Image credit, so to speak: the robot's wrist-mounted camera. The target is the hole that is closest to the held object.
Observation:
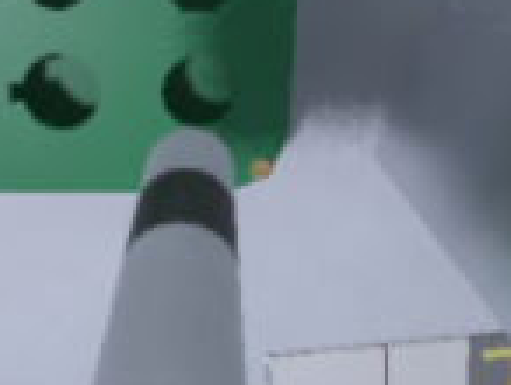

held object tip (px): (189, 170)
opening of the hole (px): (198, 92)
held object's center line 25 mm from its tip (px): (184, 227)
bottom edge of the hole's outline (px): (197, 127)
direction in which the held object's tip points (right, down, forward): [0.06, -0.38, 0.92]

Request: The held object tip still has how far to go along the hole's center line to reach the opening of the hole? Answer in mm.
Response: Hard to tell when looking along the axis: about 25 to 43 mm. A side view would help.
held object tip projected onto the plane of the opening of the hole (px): (182, 107)
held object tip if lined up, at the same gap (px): (209, 151)
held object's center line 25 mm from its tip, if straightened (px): (196, 230)

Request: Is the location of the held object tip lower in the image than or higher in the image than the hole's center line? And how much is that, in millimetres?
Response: 3.1 mm lower

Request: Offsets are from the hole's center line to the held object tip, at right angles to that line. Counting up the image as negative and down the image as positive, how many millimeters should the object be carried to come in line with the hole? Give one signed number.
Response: -3.1 mm

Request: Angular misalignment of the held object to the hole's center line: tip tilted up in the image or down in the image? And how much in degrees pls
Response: 1 degree down
